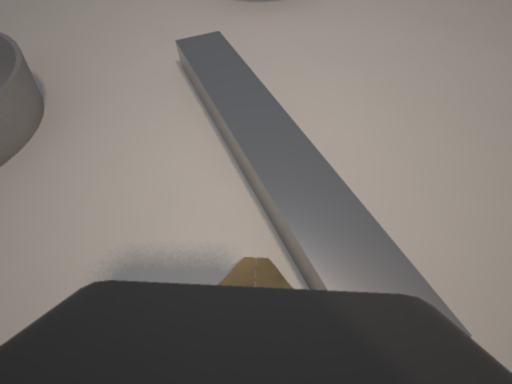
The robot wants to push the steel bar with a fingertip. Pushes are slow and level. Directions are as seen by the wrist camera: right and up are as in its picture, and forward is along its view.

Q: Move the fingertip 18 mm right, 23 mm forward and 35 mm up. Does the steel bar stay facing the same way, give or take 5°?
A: No

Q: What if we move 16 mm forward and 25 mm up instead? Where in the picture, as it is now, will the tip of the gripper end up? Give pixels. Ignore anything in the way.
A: (256, 212)

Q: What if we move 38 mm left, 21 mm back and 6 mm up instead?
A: (166, 263)
